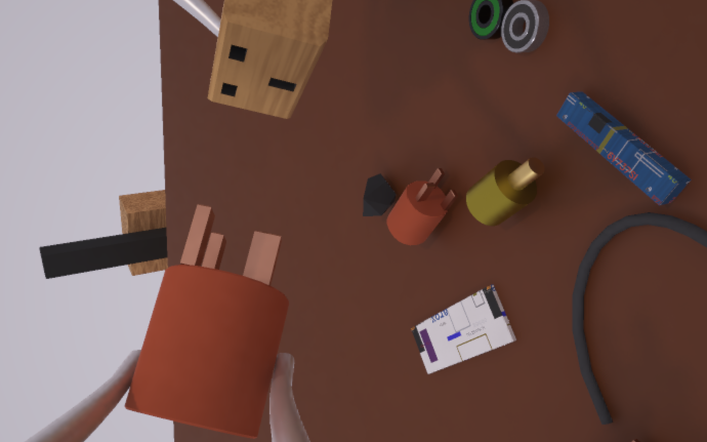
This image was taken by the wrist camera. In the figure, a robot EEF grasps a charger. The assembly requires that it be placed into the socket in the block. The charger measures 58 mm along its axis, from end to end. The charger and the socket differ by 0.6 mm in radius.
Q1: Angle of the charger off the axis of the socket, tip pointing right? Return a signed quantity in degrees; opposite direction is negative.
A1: +6.6

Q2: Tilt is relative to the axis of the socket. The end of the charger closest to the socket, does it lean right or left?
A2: It leans right.

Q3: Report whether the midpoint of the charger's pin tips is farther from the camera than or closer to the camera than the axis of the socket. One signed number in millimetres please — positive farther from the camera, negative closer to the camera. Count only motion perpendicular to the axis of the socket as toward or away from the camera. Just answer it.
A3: -11

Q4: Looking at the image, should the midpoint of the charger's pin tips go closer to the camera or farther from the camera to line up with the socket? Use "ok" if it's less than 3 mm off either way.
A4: farther

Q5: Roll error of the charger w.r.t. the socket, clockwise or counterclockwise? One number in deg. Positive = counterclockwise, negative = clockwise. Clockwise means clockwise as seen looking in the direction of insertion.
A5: +15.9

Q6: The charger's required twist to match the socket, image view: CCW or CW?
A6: CW

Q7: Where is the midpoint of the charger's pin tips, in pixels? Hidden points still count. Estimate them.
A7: (244, 229)

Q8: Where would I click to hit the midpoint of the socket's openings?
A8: (260, 79)

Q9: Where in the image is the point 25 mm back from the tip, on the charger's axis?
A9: (222, 309)

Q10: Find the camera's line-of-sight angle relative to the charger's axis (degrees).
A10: 71.6

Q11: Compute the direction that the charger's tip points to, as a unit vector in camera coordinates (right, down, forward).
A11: [0.22, -0.94, 0.25]

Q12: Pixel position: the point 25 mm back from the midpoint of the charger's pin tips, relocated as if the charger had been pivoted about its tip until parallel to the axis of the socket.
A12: (232, 311)

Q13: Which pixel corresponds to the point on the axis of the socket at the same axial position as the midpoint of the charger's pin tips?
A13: (237, 239)

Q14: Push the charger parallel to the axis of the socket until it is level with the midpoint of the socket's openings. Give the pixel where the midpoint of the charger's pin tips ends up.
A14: (268, 61)
